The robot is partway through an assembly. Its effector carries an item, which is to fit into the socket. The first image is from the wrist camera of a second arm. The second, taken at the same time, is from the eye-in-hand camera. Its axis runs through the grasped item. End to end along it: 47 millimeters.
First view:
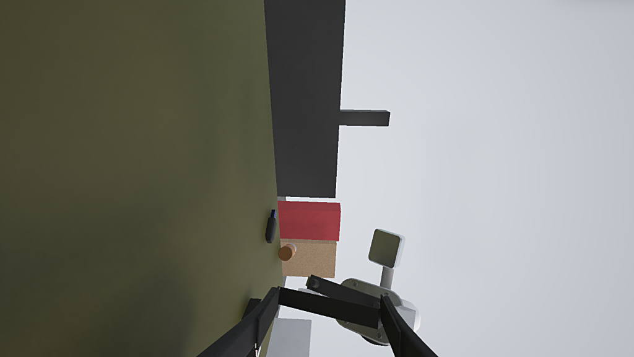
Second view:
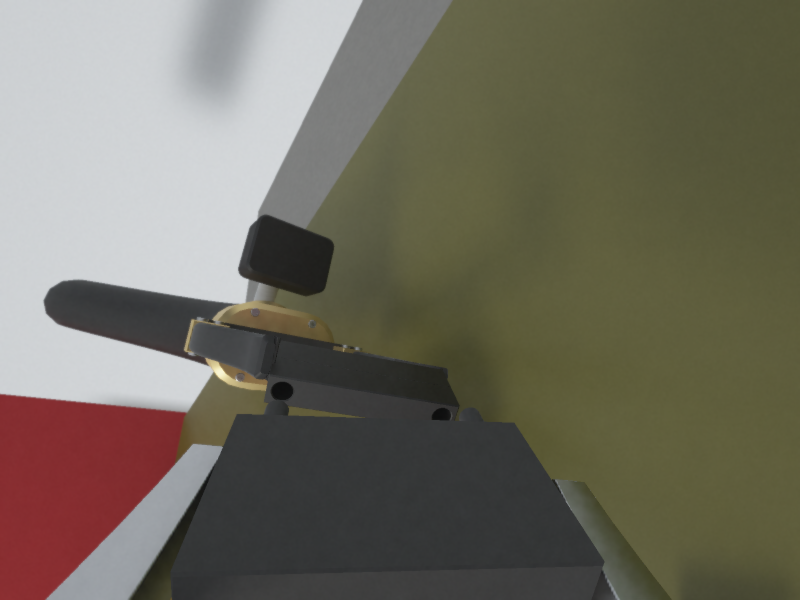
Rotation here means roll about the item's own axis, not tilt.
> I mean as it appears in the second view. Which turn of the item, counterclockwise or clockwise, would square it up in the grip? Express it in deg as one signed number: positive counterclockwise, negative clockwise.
0

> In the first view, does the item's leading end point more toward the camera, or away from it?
Toward

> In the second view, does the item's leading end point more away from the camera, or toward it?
Away
